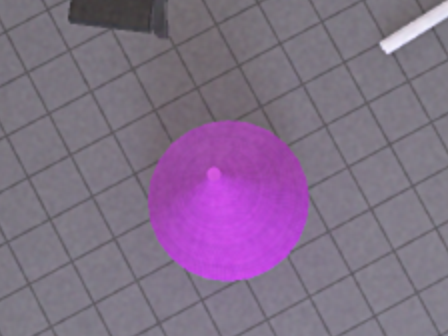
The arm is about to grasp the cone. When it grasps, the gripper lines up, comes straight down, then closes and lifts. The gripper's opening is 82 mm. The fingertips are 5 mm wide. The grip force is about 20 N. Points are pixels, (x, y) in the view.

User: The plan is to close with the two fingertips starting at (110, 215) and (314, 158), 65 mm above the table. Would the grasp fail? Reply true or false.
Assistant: false
